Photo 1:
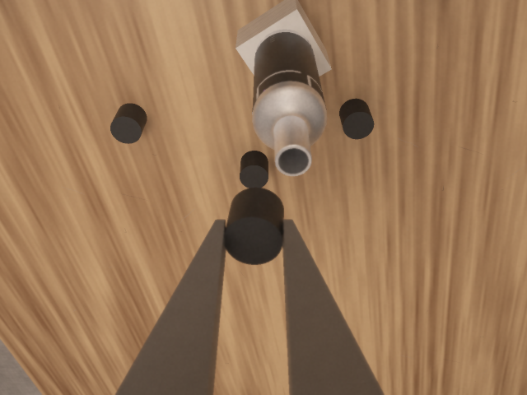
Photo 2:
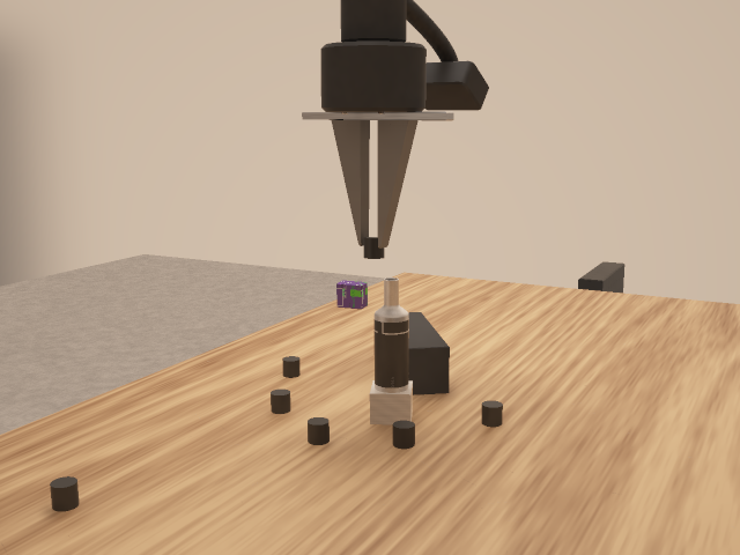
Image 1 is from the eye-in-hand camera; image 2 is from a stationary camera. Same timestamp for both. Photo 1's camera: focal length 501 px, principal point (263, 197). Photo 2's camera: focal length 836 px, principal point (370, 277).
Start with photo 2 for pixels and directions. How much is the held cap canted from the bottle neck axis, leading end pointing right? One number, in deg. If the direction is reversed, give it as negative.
-0.1

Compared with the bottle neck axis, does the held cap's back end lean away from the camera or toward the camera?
Away

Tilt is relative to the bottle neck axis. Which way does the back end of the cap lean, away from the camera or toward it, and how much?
Away from the camera, 6.1 degrees.

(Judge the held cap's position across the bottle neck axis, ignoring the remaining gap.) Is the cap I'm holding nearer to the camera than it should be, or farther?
It's farther than it should be.
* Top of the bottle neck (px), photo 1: (293, 161)
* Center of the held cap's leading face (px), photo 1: (257, 210)
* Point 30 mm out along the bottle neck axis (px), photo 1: (298, 221)
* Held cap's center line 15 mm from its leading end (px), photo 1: (253, 240)
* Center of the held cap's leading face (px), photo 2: (374, 258)
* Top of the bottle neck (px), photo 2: (391, 279)
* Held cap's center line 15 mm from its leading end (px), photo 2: (374, 238)
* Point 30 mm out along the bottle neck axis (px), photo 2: (391, 240)
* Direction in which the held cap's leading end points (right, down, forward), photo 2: [0.00, 1.00, 0.10]
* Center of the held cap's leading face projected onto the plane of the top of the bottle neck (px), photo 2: (374, 278)
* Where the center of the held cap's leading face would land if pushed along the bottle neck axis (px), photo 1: (257, 179)
